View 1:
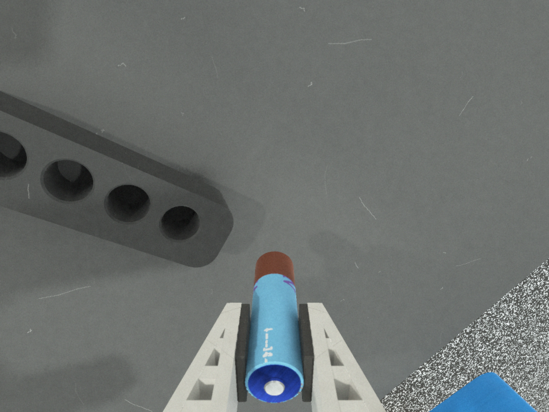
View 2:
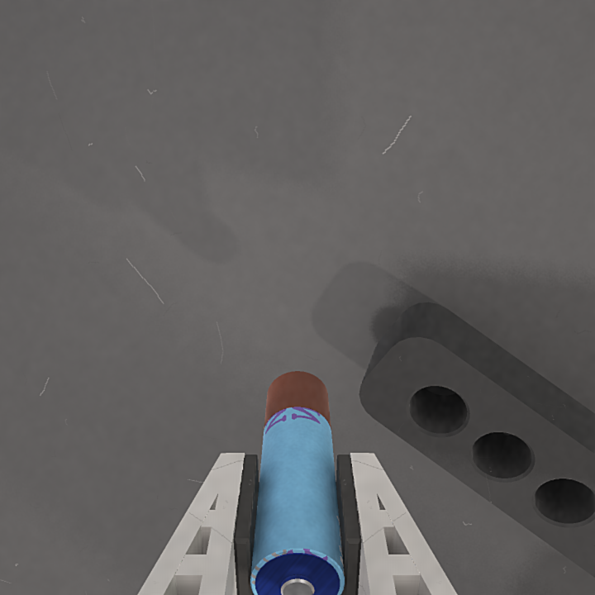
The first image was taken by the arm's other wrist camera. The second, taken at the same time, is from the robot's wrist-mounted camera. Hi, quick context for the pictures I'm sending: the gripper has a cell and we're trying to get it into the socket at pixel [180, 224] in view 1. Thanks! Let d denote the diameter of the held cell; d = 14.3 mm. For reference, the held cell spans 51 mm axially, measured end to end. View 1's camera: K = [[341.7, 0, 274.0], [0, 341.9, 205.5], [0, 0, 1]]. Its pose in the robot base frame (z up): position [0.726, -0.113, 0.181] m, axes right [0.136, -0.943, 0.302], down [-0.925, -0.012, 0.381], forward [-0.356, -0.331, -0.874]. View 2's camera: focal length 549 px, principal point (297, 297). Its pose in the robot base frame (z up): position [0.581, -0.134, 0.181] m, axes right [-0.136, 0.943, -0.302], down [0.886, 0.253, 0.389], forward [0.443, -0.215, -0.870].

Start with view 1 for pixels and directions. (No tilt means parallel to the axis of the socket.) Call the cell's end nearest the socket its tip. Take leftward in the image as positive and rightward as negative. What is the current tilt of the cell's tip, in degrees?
-17°

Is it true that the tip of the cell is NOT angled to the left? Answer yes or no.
yes

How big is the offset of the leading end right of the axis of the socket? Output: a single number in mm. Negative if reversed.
27

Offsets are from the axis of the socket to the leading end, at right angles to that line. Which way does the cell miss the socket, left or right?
right

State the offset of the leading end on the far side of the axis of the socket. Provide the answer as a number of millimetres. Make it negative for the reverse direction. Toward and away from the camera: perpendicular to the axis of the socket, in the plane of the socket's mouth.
20

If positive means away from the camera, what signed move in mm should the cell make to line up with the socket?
-20 mm

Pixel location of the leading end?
(274, 267)

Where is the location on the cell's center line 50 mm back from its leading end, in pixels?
(274, 384)

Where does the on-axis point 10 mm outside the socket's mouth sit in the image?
(182, 235)

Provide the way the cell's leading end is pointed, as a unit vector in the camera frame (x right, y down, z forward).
[0.00, -0.40, 0.91]

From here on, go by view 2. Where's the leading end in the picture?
(297, 396)

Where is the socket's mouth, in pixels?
(437, 411)

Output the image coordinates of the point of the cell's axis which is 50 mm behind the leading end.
(297, 584)

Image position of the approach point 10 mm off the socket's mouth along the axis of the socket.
(434, 434)

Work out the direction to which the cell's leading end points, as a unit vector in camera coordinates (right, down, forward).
[0.00, -0.40, 0.91]

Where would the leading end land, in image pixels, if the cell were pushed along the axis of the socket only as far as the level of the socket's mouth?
(322, 352)

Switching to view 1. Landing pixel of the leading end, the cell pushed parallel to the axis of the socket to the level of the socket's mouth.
(259, 240)

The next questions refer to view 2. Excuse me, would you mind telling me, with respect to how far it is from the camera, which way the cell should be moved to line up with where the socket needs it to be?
Farther from the camera
